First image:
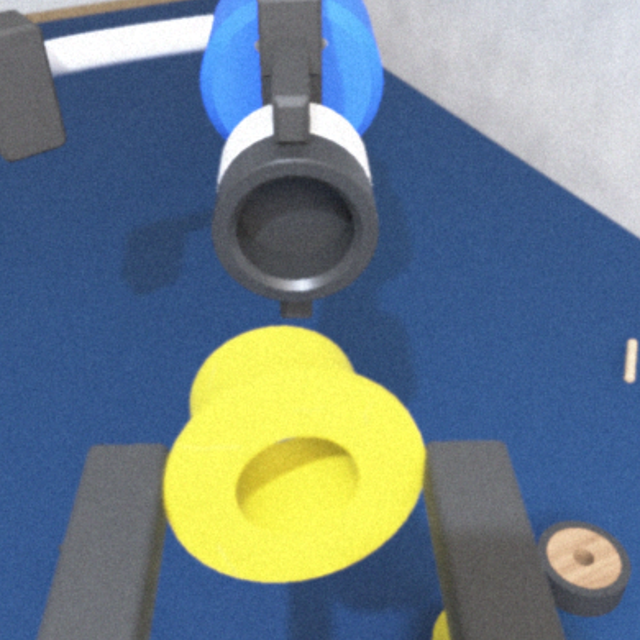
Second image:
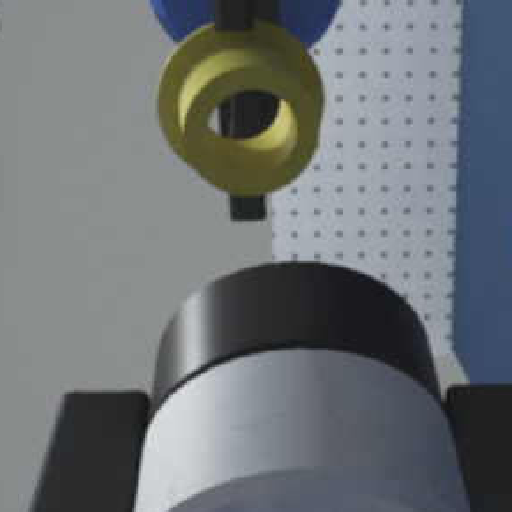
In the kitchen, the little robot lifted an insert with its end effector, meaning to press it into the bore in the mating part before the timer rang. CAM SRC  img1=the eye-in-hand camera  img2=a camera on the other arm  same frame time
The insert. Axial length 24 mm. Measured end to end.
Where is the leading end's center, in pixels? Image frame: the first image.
(274, 399)
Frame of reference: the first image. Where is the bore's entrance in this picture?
(295, 235)
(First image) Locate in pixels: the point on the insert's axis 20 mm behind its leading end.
(293, 471)
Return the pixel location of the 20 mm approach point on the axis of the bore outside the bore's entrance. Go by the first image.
(295, 279)
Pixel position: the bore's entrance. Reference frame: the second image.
(294, 366)
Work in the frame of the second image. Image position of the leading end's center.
(252, 133)
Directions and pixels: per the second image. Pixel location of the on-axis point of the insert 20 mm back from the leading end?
(242, 106)
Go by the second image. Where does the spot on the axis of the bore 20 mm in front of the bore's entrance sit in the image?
(290, 286)
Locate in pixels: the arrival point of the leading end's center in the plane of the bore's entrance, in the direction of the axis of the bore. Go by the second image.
(249, 348)
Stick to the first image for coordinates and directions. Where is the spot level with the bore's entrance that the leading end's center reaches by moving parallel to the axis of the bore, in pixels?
(277, 213)
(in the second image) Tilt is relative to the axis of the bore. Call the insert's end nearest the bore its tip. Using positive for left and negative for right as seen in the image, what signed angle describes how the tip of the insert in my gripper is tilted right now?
-7°
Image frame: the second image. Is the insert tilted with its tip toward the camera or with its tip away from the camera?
It's tilted 10° with its tip toward the camera.
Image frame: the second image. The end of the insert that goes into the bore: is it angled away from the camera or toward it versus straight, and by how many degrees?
Toward the camera, 10°
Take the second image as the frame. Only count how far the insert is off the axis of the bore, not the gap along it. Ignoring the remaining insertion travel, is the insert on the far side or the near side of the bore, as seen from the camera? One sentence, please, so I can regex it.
It is on the near side.
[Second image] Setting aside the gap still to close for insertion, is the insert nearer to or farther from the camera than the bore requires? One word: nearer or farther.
nearer
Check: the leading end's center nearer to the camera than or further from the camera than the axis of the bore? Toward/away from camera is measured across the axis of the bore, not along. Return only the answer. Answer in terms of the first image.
nearer
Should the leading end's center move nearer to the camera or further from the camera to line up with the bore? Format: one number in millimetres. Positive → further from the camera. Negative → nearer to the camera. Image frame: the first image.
6.7
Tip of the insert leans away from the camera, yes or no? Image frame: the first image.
Yes
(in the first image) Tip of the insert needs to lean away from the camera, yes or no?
No
